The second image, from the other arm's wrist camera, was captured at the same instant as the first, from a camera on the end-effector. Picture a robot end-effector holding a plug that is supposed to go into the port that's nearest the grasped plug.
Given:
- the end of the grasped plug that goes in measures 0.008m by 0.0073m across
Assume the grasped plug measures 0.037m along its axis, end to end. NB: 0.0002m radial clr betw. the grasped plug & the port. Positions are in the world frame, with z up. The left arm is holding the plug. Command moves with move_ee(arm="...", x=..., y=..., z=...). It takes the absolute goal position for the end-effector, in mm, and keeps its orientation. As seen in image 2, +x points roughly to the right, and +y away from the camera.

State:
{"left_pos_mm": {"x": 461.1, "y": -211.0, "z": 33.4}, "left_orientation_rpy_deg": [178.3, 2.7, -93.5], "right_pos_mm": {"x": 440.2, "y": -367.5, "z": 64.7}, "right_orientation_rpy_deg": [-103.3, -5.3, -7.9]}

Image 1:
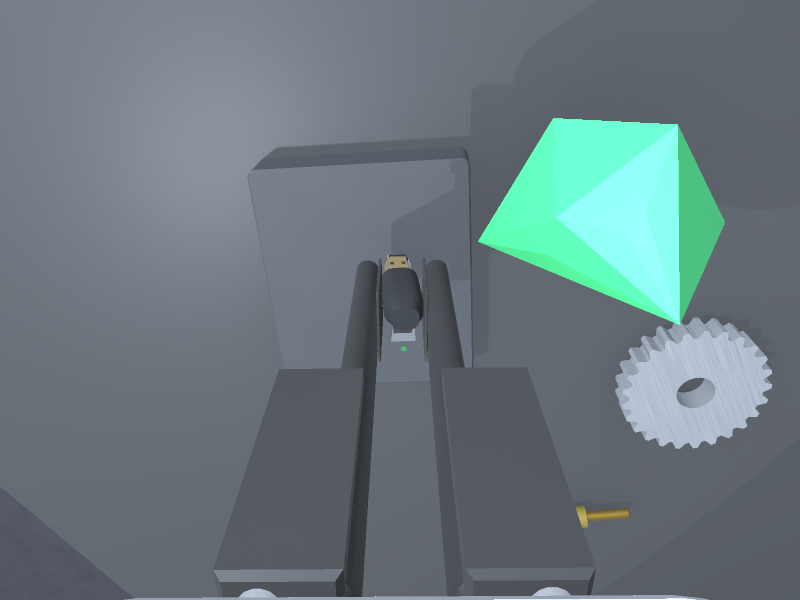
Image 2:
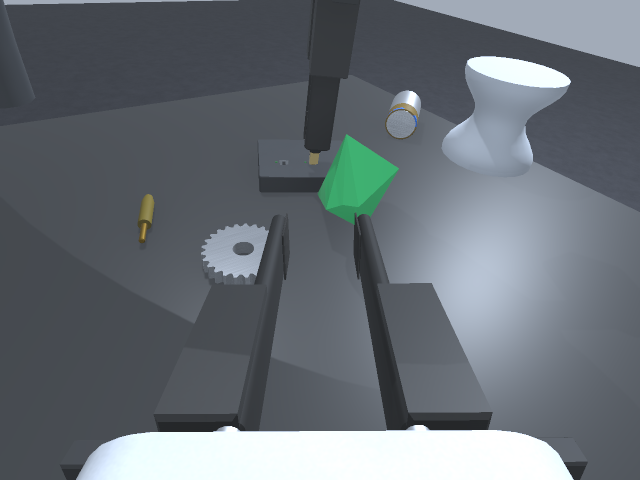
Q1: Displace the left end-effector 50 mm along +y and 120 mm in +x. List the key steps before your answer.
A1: Now at {"x": 461.1, "y": -211.0, "z": 33.4}
Move by {"x": 120.0, "y": 50.0, "z": 0.0}
x: 461.1 + 120.0 = 581.1
y: -211.0 + 50.0 = -161.0
z: 33.4 + 0.0 = 33.4
=> move_ee(arm="left", x=581.1, y=-161.0, z=33.4)
